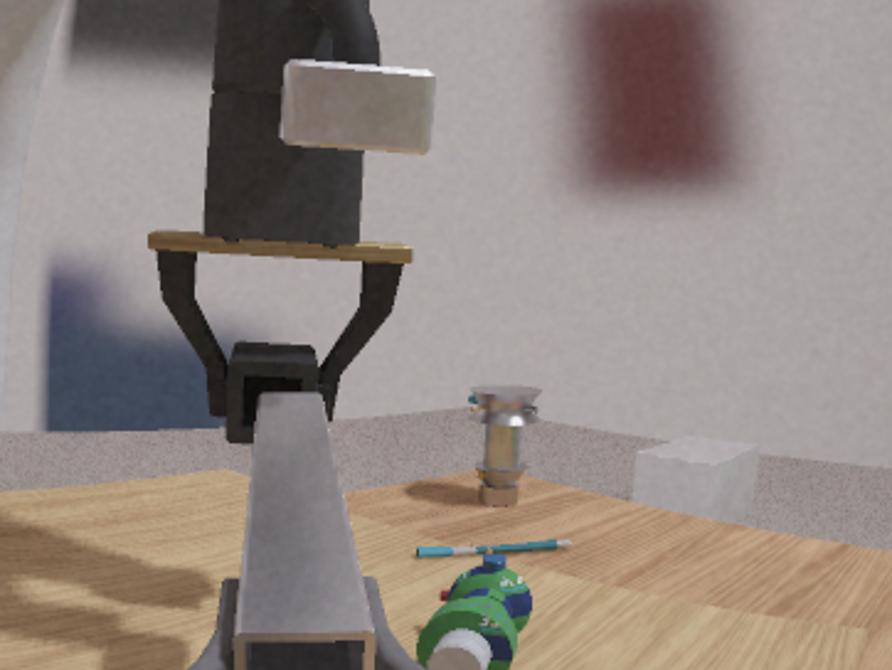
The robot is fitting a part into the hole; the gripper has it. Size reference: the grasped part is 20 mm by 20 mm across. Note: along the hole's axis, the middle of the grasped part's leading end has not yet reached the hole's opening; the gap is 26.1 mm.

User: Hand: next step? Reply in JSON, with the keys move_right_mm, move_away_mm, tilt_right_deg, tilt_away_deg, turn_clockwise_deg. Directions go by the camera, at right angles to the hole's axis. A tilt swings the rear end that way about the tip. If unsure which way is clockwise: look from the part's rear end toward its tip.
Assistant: {"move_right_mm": -6.1, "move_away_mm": 1.8, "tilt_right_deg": 0, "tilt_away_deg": 1, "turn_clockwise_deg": 3}

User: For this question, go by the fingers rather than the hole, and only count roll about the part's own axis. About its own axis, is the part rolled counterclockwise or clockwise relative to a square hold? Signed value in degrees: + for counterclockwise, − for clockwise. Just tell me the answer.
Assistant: 0
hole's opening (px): [271, 404]
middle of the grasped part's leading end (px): [290, 423]
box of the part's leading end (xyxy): [258, 393, 322, 453]
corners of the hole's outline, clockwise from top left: [243, 375], [302, 378], [299, 433], [241, 429]
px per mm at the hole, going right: 2.9
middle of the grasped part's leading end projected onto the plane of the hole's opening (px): [289, 399]
